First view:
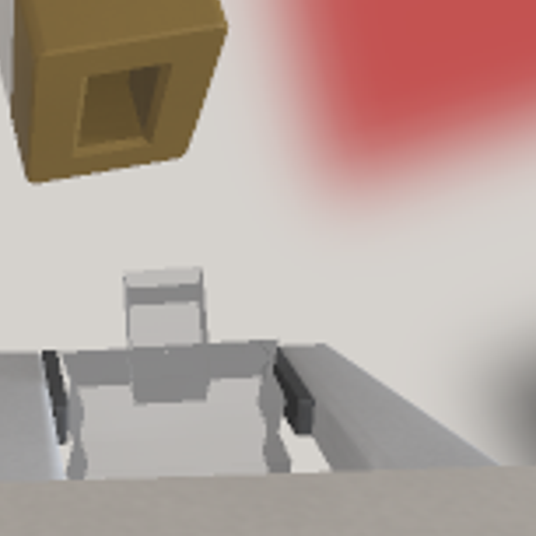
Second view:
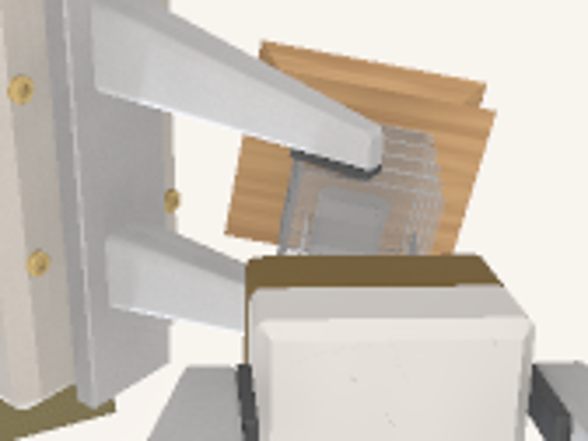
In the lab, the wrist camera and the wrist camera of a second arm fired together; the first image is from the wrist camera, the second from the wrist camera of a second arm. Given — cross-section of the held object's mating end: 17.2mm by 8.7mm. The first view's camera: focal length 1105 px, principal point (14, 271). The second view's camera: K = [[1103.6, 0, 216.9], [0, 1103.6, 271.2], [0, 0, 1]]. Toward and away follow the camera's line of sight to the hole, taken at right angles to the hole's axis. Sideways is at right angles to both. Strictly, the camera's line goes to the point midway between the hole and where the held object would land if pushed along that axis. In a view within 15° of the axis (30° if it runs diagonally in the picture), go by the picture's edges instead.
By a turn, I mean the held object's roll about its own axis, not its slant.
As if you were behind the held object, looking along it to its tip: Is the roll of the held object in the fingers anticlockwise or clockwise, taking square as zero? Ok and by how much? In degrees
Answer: anticlockwise, 9.7°
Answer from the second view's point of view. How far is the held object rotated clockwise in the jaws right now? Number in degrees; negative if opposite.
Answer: 9.7
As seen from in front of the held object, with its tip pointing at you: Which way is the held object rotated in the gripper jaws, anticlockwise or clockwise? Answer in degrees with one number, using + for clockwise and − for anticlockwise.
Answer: 9.7
